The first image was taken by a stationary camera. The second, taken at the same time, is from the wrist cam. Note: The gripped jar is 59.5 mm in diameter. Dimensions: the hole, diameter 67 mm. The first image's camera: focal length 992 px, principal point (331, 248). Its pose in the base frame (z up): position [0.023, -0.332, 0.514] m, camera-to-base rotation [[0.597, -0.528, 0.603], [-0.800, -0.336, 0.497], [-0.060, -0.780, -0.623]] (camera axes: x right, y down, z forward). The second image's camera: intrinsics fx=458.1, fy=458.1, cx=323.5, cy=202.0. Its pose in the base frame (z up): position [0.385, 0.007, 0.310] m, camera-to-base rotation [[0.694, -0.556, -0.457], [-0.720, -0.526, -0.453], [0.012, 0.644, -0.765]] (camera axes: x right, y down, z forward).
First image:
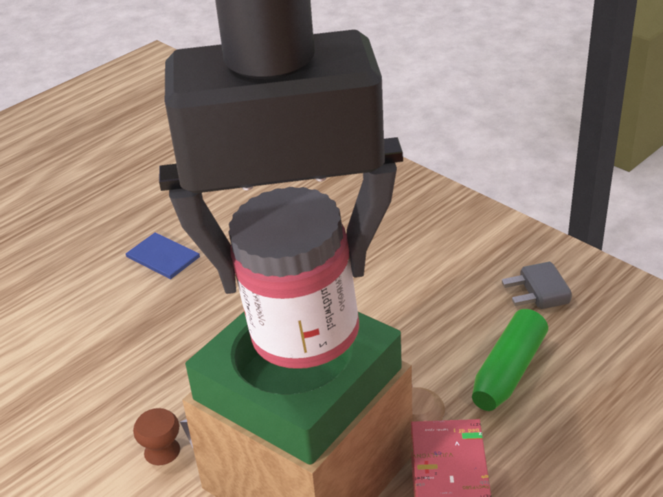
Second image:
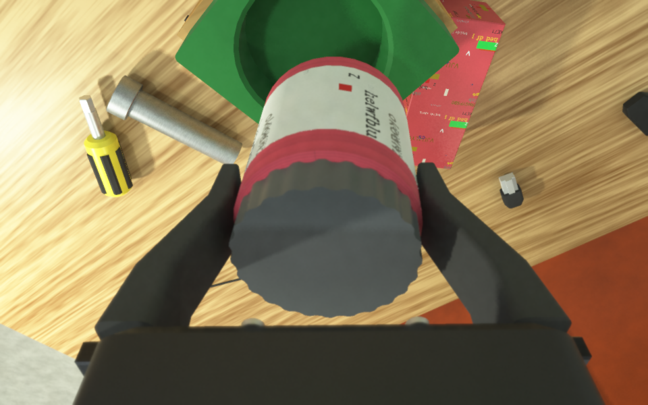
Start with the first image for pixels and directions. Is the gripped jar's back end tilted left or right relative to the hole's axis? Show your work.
Leading end at (305, 330)
50 mm back along its center line: (292, 262)
If it were straight, that would be at (298, 259)
The difference has a component of 6.1 px left
At about 1.94 px/mm, that's 6.1 / 1.94 = 3.1 mm
Its back end leans asin(3.1 / 50) = 4° that way, so its leading end points right
=> Left
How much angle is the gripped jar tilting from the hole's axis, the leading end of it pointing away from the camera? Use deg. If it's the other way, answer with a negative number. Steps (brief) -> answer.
If it were straight, the gripped jar would be seen about 47° from end-on
It's seen about 46° from end-on
Its back end leans 47 - 46 = 1° towards the camera, so its leading end points away from the camera
=> +1
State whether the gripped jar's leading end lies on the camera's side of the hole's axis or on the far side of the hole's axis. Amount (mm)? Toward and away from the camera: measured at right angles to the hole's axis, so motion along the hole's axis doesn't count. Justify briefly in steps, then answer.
The first image: leading end at (305, 330), hole at (291, 349)
The second image: leading end at (334, 122), hole at (313, 56)
Let g be the gap along the axis, d the offset away from the first image's camera, and s the offset to the right in the first image
s ≈ 8.9 mm
In the first image it looks 9.2 mm out along the axis: 0.72 g + 0.7 d - 0.01 s = 9.2
In the second image it looks 26.4 mm out along the axis: 0.38 g - 0.92 d = 26.4
Solving: g = 29.1 mm, d = -16.7 mm
=> 16.7 mm to the camera's side
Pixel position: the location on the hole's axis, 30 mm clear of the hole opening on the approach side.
(287, 310)
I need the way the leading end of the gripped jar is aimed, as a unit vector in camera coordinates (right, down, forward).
[0.12, 0.76, 0.64]
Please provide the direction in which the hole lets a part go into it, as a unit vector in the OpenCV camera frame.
[0.06, 0.78, 0.62]
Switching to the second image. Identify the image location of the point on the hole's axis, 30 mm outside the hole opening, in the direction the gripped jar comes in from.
(313, 86)
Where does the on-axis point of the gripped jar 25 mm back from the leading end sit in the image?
(331, 157)
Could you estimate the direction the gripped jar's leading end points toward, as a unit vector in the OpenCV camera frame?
[0.05, -0.66, 0.75]
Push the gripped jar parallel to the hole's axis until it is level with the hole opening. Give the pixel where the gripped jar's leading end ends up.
(332, 91)
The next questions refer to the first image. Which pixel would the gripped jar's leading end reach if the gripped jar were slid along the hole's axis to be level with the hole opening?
(309, 367)
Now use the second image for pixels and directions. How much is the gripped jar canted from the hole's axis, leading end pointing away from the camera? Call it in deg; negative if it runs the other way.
-1
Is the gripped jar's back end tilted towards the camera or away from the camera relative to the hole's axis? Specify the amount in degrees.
1° away
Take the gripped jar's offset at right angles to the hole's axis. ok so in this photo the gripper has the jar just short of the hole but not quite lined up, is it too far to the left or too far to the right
too far to the right
